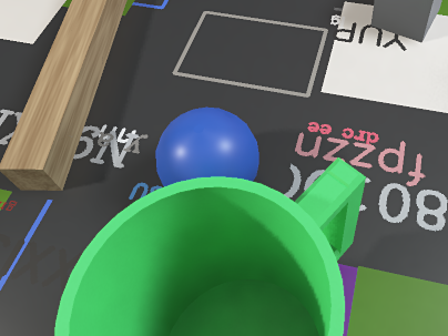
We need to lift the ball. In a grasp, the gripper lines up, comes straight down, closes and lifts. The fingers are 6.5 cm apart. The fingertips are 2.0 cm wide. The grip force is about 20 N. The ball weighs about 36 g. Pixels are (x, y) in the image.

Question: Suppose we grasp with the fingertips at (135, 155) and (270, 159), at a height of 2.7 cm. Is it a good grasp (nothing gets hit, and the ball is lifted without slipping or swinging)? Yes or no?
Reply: Yes
